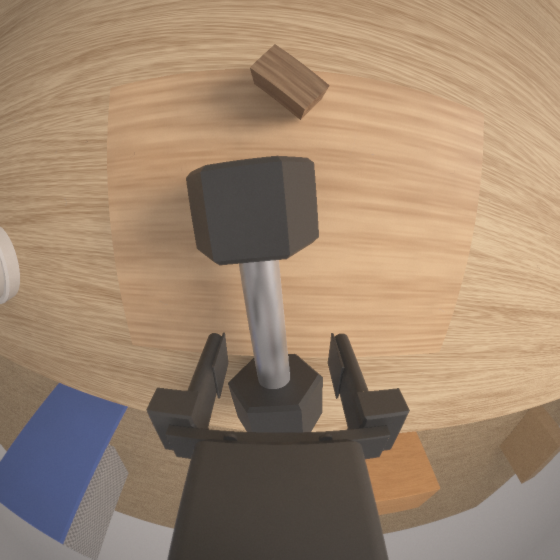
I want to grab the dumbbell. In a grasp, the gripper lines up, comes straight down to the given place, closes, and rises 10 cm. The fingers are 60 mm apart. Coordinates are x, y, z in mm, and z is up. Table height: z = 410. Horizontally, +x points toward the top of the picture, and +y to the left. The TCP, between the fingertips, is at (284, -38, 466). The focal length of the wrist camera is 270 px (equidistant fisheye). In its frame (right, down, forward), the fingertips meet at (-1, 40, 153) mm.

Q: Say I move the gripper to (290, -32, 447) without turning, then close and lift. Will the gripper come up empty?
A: Yes.

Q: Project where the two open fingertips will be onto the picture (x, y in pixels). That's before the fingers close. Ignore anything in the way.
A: (222, 322) and (315, 323)
